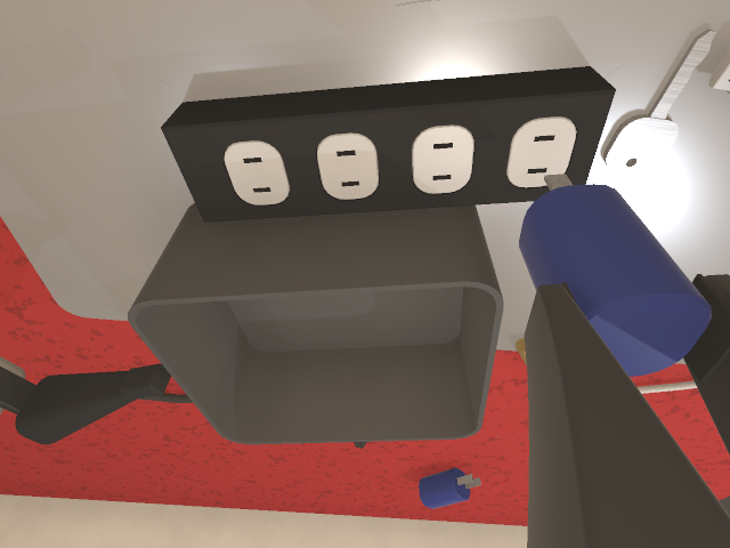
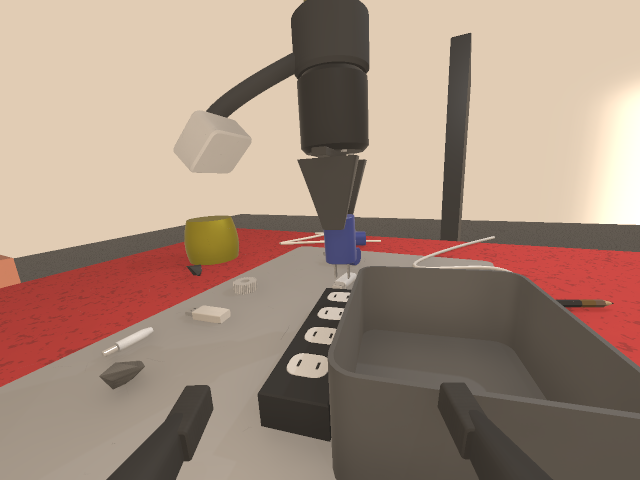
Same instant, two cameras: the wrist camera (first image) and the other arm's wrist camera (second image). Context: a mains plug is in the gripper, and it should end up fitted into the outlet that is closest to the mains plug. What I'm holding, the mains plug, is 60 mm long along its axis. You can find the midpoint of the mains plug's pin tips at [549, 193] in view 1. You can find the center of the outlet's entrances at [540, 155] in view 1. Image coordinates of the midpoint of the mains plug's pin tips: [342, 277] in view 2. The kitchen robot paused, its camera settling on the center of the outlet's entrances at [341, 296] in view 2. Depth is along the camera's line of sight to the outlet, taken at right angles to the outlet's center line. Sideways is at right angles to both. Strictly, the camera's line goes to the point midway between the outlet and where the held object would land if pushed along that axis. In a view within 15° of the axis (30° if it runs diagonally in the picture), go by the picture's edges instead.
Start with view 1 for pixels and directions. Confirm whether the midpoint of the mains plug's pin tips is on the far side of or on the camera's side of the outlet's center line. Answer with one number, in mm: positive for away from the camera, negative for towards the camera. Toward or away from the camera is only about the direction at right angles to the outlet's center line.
0.4
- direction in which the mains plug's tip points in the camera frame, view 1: [0.03, -0.67, 0.74]

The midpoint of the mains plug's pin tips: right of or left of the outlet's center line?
left
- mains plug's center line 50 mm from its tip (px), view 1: [615, 309]

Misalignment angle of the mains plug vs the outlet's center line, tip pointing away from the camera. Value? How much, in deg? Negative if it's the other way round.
1
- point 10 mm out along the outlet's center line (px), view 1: [549, 169]

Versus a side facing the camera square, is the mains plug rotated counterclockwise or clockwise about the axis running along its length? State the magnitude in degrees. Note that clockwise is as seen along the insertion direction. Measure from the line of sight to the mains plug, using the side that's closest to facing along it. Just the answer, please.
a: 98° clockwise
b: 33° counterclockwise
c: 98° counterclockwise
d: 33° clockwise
d
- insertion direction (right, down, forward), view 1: [0.02, -0.69, 0.72]
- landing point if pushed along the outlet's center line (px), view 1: [532, 161]
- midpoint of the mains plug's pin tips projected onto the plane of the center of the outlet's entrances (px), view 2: [343, 297]
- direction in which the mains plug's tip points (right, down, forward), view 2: [0.08, 0.97, 0.22]
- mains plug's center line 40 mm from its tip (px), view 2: [339, 237]

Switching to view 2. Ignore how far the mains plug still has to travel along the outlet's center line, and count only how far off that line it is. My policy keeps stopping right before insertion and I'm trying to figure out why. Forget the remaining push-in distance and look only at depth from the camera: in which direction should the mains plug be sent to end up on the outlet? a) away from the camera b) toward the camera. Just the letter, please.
a

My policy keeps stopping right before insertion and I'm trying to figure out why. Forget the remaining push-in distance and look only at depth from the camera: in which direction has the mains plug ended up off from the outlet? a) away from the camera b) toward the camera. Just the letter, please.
b
